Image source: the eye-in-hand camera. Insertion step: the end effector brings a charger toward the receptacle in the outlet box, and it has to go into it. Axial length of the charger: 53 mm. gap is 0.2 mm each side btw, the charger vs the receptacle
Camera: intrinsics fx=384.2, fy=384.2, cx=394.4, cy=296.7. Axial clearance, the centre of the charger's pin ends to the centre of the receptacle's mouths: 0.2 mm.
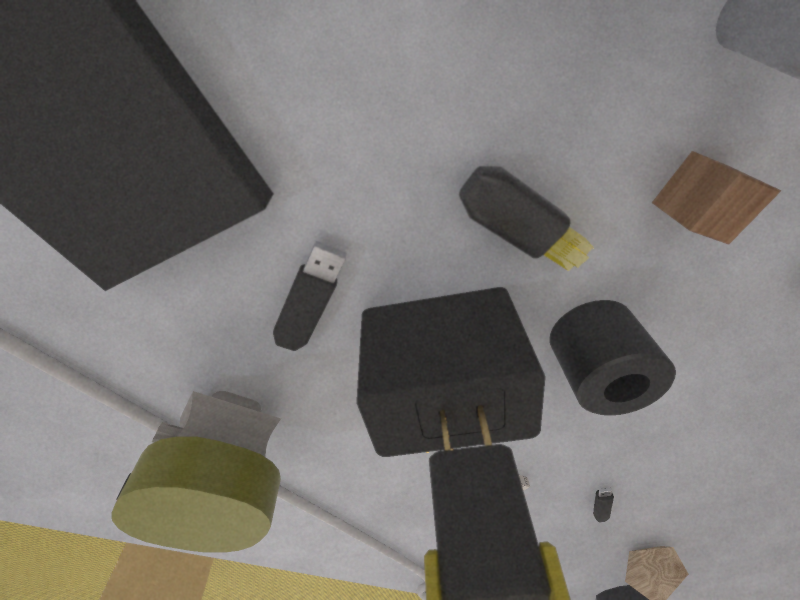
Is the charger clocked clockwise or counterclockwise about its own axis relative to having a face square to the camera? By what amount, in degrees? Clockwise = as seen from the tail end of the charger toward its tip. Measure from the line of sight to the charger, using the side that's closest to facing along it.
2° clockwise
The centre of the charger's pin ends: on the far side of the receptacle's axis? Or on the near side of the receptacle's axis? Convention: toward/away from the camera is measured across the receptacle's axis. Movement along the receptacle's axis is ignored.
near side
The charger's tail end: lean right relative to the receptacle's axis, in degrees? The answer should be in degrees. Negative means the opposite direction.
-1
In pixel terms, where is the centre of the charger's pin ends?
(461, 412)
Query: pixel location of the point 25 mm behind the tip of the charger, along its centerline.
(475, 485)
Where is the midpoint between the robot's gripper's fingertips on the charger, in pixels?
(487, 554)
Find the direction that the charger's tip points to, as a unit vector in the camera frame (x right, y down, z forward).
[-0.02, -0.61, 0.79]
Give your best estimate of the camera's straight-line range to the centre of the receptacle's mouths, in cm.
14.0 cm
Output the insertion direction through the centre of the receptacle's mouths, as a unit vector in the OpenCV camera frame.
[-0.03, -0.61, 0.79]
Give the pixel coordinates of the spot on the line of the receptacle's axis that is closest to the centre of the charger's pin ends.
(461, 415)
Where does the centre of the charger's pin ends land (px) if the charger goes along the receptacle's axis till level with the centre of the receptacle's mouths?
(461, 411)
